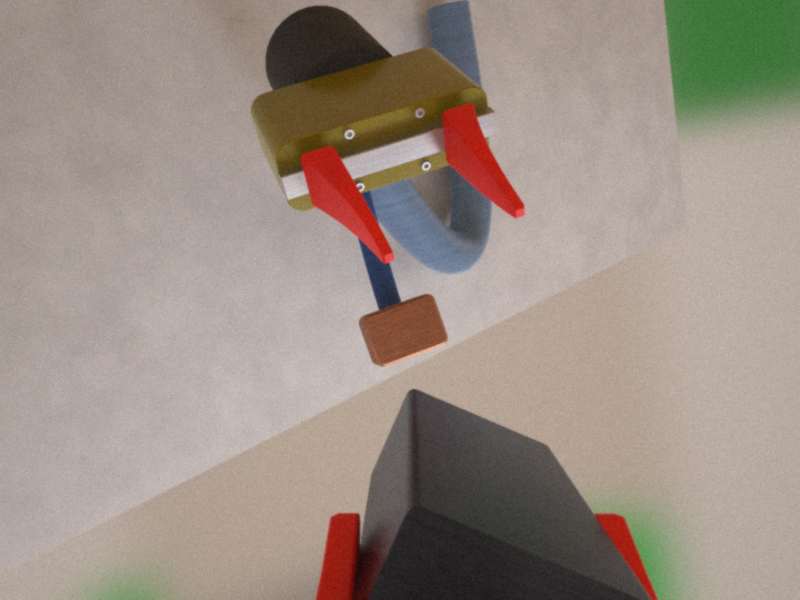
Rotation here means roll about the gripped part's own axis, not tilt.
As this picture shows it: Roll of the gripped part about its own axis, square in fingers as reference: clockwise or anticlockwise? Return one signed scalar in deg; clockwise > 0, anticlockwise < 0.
23
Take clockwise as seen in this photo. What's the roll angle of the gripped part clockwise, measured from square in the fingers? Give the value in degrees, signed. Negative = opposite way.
23
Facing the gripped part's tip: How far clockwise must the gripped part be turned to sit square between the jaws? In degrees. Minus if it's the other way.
23
